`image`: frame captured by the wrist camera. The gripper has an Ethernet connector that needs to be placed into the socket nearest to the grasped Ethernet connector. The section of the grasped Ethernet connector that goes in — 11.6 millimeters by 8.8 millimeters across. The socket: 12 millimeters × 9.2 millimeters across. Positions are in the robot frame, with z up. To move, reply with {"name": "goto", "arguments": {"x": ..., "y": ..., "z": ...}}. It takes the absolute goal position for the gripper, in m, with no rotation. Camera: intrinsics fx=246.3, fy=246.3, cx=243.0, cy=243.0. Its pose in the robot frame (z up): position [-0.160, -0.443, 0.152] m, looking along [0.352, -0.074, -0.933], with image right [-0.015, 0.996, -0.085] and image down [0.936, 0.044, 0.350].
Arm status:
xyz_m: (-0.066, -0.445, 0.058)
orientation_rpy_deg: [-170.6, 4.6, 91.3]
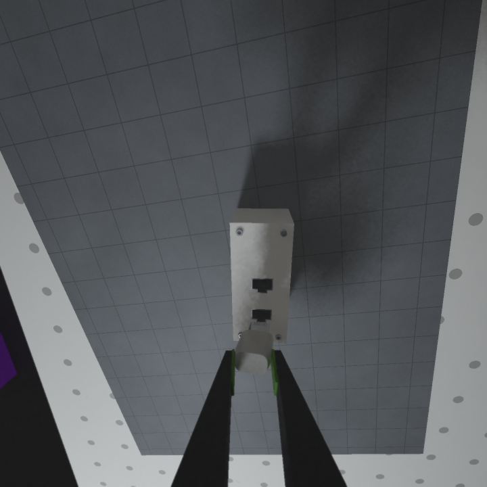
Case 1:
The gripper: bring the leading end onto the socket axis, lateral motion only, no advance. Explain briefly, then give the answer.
Now at (-0.066, -0.445, 0.058)
Move by (-0.001, 0.000, 0.000)
x: -0.066 - 0.001 = -0.067
y: -0.445 + 0.000 = -0.445
z: 0.058 + 0.000 = 0.058
=> {"name": "goto", "arguments": {"x": -0.067, "y": -0.445, "z": 0.058}}
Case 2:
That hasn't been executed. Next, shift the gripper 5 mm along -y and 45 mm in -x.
{"name": "goto", "arguments": {"x": -0.111, "y": -0.450, "z": 0.058}}
